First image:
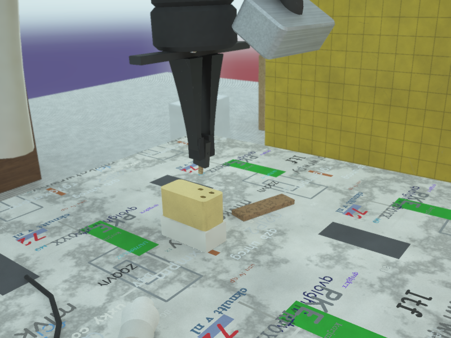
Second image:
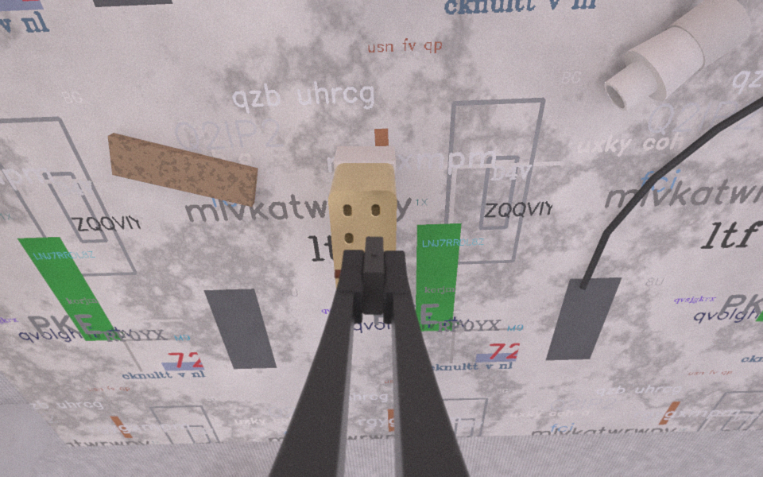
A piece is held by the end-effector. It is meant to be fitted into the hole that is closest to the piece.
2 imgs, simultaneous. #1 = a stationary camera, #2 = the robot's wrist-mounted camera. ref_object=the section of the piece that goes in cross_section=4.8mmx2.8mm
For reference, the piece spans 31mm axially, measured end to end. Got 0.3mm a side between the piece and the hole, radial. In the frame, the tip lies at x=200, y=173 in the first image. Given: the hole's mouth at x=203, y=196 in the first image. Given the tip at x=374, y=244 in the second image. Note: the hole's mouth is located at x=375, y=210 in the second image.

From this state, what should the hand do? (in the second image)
Swing the piece's tail end 7 degrees further from the camera, pivoting on its tip. Shift the piece 2 mm nearer to the camera. Then slide it straight in.

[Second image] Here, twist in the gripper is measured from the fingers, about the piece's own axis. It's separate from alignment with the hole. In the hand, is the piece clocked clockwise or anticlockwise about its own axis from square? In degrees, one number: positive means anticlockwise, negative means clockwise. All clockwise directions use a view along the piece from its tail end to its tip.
0

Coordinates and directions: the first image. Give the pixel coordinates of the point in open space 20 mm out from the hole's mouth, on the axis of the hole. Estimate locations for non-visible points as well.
x=202, y=175

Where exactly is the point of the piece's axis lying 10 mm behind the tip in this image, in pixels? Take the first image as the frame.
x=201, y=162

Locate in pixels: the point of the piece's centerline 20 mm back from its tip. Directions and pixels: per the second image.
x=373, y=274

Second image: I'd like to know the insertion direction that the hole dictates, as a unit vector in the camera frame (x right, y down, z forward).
[0.00, -0.55, 0.84]

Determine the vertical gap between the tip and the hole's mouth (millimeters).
21 mm

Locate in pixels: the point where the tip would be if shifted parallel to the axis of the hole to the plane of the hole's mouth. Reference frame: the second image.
x=375, y=215

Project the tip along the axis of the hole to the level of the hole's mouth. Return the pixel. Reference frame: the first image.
x=201, y=196

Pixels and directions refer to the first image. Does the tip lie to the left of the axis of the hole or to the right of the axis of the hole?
Left

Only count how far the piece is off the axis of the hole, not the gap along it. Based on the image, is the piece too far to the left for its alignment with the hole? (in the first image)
Yes

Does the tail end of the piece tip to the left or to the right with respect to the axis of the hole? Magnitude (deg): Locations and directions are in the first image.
Right, 5 degrees

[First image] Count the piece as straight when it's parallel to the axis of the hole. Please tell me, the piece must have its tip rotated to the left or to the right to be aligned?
To the right.
